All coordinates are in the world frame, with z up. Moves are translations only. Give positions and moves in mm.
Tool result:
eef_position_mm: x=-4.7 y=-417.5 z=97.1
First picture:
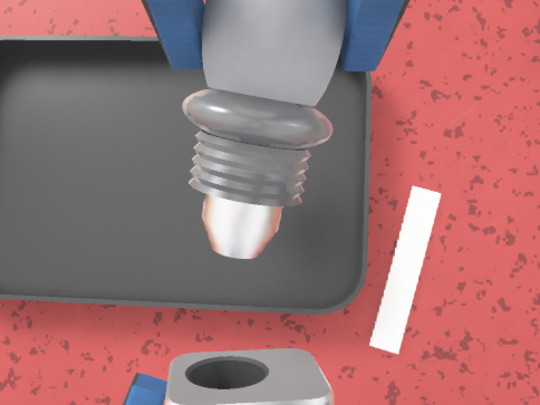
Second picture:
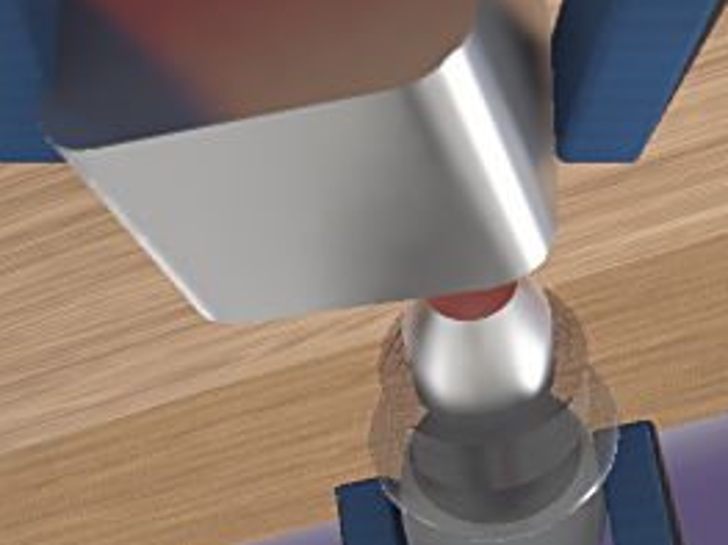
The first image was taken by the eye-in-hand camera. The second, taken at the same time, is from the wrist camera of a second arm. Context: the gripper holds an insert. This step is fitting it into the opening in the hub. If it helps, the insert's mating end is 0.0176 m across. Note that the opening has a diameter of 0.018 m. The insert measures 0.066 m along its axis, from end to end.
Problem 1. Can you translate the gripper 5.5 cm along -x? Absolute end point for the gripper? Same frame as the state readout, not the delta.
x=-59.7 y=-417.5 z=97.1
